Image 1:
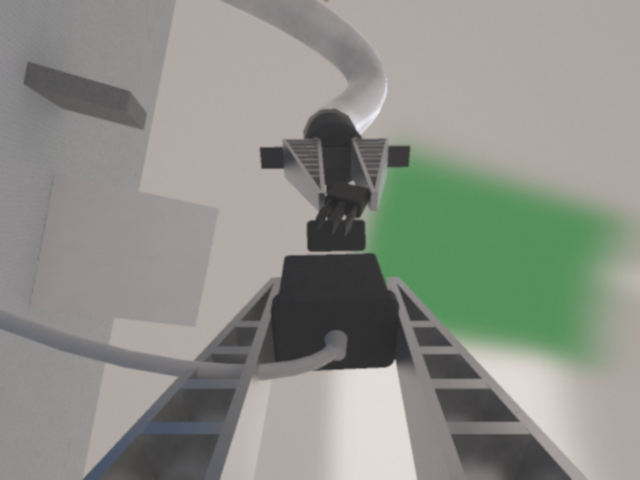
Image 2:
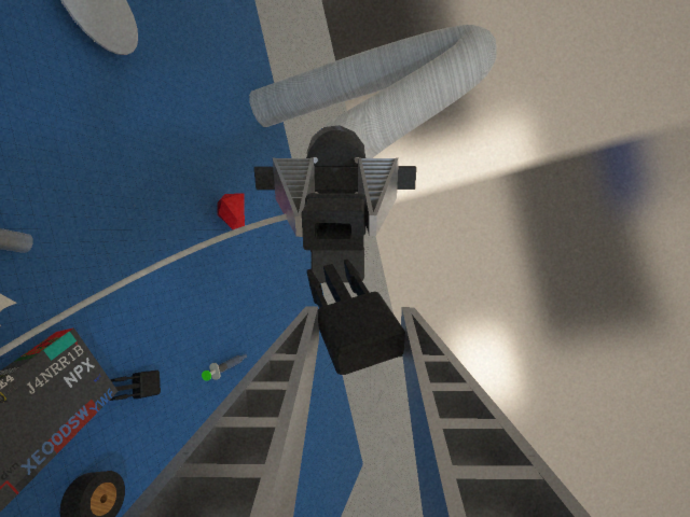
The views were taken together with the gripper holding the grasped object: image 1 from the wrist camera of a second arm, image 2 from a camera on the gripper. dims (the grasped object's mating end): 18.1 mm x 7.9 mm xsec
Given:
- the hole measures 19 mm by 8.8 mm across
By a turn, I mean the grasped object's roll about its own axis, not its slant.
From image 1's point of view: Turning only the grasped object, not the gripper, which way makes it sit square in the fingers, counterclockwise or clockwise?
Counterclockwise
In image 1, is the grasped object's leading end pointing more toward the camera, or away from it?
Toward
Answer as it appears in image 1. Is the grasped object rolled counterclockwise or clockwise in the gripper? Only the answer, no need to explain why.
Clockwise
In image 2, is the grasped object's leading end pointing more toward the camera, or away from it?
Away
